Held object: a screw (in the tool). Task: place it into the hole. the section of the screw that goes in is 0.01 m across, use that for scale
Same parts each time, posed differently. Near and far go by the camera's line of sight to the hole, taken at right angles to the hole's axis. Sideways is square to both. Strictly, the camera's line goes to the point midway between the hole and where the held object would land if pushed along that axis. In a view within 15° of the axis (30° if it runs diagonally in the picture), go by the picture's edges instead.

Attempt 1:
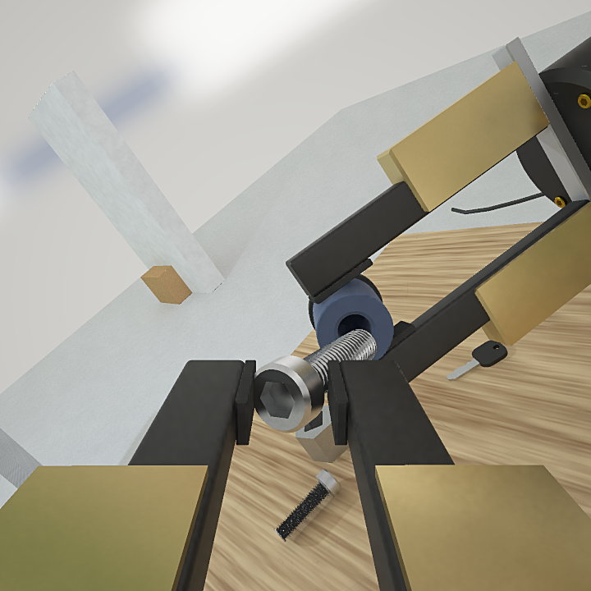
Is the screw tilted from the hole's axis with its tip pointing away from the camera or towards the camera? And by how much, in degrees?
away, 14°

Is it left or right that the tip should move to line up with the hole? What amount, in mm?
left, 0.1 mm

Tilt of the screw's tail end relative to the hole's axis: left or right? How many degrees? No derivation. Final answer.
left, 29°

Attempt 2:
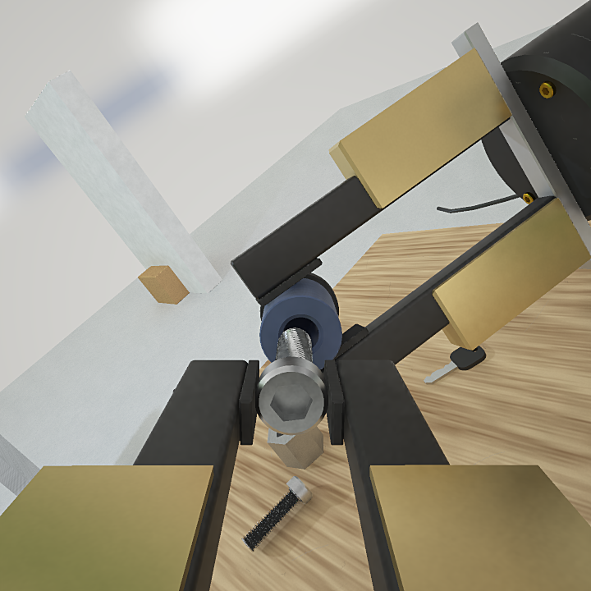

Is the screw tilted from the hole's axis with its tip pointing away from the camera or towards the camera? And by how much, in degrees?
away, 2°

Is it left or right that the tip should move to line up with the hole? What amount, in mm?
right, 1.8 mm

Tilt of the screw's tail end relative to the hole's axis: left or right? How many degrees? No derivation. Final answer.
left, 1°

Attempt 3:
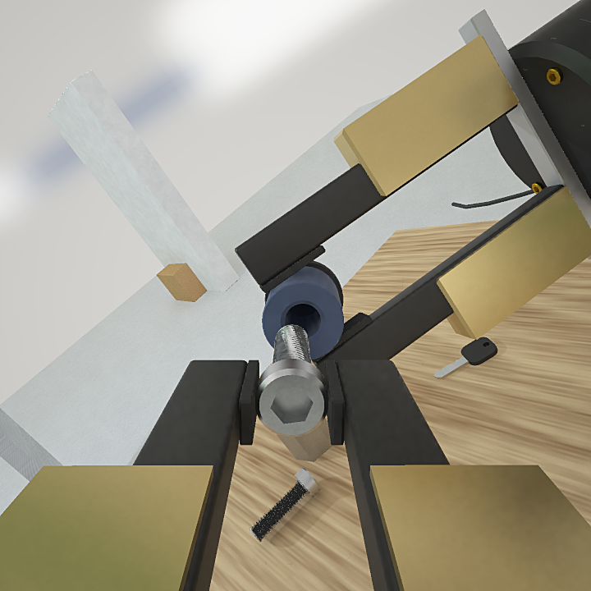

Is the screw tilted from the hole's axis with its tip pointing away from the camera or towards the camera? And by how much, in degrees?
0°

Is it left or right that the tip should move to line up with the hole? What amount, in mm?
right, 2.7 mm

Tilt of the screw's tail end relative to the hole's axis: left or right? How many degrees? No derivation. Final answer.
right, 2°

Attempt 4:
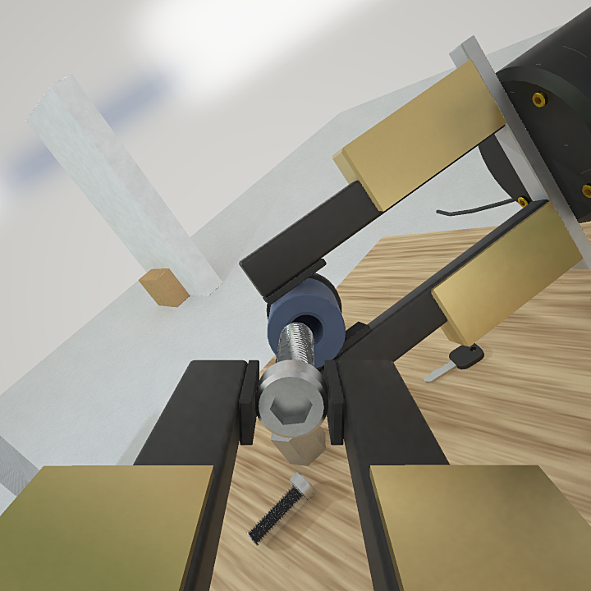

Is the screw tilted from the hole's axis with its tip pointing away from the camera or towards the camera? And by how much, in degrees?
towards, 2°

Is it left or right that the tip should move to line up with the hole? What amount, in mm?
right, 3.0 mm

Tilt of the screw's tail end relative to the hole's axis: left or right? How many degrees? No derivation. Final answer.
left, 2°

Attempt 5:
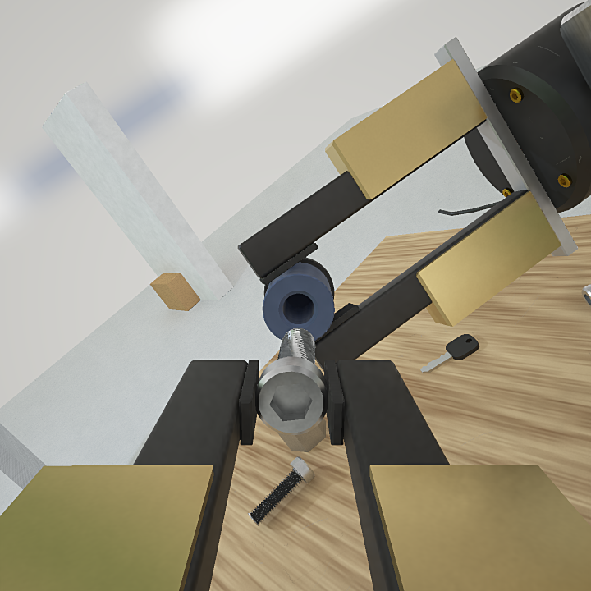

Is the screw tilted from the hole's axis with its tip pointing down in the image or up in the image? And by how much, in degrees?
down, 1°

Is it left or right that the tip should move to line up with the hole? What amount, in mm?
left, 0.2 mm

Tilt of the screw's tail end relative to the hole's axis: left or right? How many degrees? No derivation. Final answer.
left, 2°

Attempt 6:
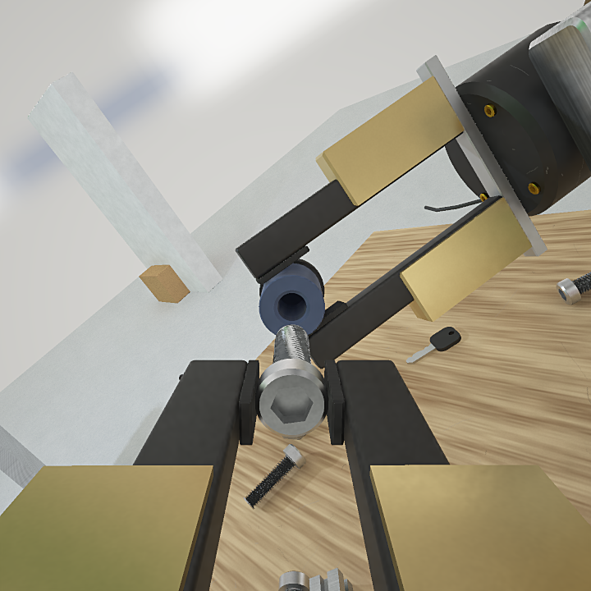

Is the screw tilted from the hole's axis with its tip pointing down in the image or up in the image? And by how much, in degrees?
0°

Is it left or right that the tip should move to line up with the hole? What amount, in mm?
0.0 mm

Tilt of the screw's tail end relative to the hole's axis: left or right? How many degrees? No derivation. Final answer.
0°

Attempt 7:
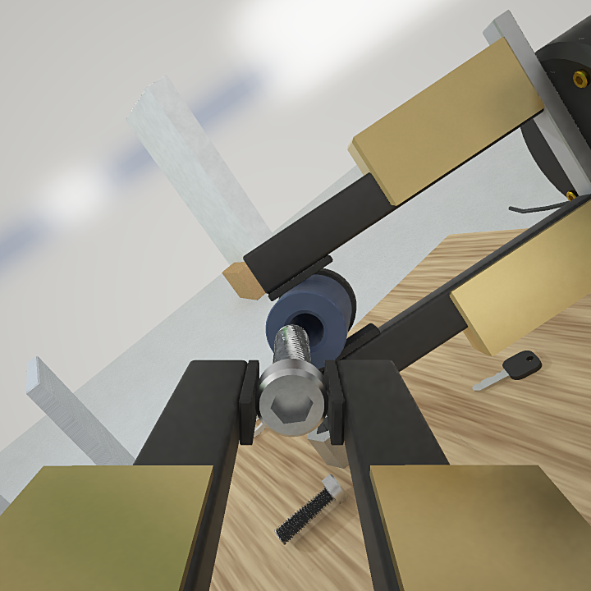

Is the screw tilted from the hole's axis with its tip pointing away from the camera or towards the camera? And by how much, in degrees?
away, 4°

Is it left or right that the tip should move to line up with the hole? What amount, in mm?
right, 2.4 mm

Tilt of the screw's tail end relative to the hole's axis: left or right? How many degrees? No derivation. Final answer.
right, 9°

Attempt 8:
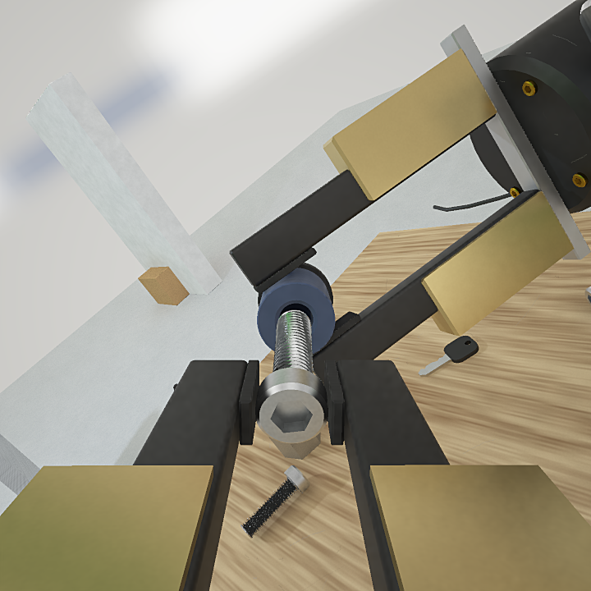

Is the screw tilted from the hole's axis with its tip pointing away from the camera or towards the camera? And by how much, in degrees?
towards, 10°

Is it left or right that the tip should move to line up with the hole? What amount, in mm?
right, 0.6 mm

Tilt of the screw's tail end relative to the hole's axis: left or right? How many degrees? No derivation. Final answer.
left, 1°
